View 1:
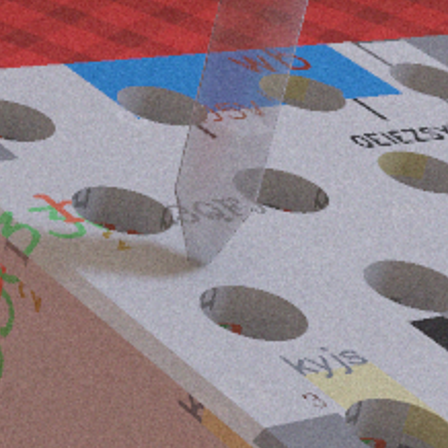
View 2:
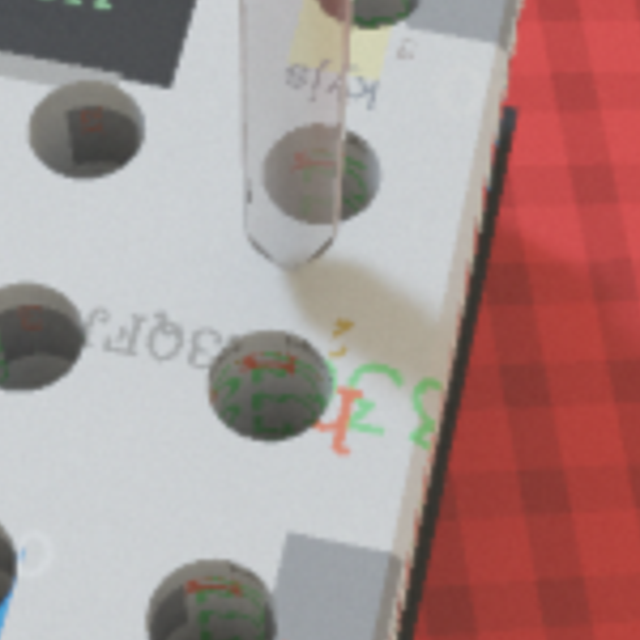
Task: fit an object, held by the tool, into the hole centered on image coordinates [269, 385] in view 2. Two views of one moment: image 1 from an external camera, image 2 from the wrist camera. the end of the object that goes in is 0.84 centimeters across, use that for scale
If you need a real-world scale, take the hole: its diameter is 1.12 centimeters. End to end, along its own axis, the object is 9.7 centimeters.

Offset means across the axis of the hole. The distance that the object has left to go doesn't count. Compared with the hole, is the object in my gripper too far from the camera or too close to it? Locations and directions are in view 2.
It's too far from the camera.
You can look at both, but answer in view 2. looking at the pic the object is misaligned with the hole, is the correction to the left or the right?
to the left
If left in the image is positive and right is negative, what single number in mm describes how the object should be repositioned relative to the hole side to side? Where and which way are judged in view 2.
+1.8 mm
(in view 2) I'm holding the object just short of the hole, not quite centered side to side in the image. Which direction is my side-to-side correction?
Leftward.
